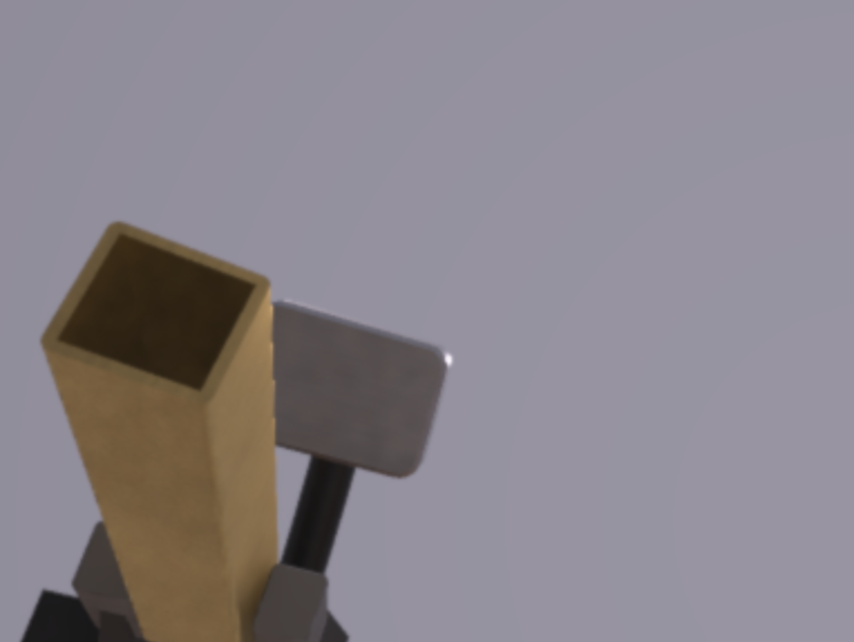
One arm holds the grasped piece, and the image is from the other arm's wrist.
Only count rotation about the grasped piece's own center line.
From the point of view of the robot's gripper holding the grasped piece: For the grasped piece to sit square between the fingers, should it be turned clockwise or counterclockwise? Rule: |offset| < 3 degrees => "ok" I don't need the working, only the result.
Clockwise
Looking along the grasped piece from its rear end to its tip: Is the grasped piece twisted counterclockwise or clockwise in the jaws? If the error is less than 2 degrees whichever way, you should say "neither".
Counterclockwise
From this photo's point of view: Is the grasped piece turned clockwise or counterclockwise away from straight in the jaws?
Clockwise
